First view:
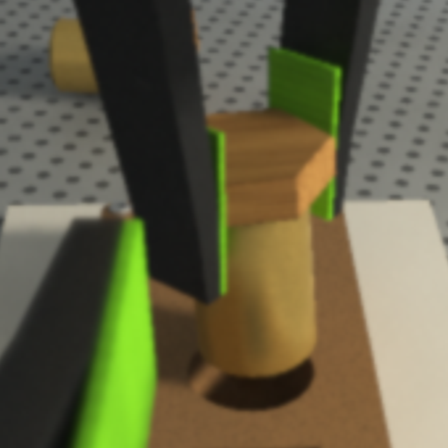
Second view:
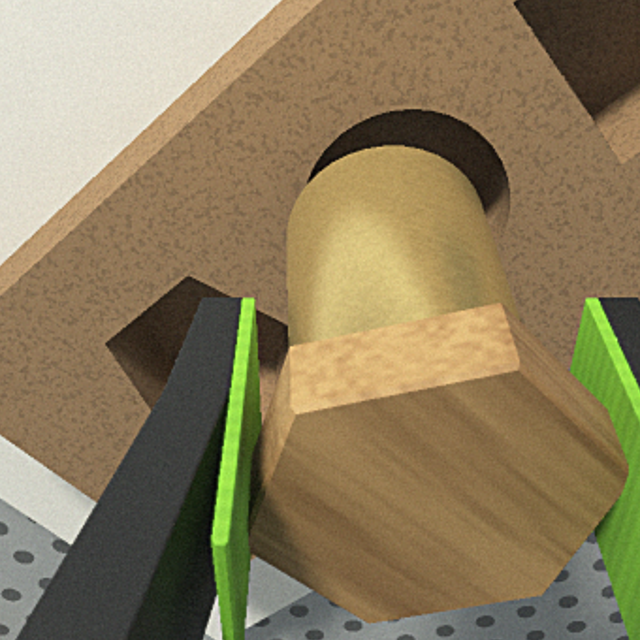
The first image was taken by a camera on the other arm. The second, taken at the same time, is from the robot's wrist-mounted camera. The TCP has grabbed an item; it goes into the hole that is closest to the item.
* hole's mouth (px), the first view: (251, 370)
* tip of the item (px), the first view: (258, 346)
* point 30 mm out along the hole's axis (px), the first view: (251, 265)
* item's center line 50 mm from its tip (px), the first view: (241, 158)
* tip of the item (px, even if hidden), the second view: (384, 231)
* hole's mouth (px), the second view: (406, 212)
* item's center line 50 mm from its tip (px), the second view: (428, 491)
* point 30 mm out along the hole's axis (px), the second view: (424, 324)
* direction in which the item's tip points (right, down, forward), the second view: [-0.04, -0.68, 0.73]
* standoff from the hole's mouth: 0.49 cm
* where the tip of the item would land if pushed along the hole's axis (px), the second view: (382, 215)
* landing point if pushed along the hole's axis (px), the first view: (258, 362)
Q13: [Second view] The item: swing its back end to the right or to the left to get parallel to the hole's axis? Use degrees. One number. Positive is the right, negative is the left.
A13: -1
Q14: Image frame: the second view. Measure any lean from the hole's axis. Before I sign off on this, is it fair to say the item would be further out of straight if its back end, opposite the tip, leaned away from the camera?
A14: Yes
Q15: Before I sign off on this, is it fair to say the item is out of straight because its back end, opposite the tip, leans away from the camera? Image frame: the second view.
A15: Yes
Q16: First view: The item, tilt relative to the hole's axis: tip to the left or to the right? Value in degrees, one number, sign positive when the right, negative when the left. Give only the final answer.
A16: 5
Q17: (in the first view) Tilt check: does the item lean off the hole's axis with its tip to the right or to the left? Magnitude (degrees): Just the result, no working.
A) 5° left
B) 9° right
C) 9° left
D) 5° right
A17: D
